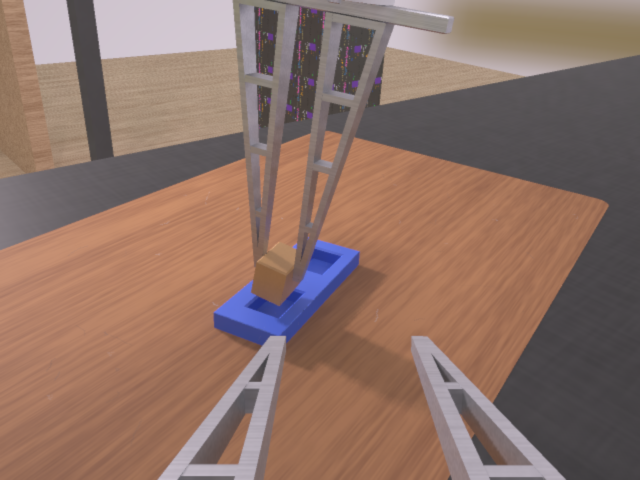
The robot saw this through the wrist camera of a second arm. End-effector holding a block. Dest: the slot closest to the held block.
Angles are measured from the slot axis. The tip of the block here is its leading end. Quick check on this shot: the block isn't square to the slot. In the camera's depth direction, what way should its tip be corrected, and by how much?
Toward the camera, 5°

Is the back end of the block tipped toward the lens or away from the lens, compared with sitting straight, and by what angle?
Toward the lens, 5°

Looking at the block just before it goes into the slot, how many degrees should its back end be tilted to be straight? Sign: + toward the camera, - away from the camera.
-5°

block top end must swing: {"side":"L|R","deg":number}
{"side":"L","deg":9}

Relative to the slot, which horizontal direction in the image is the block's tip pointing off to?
Left

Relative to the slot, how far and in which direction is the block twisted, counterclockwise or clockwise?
It's twisted 3° counterclockwise.

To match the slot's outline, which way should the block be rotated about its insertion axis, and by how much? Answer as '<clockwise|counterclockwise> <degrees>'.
clockwise 3
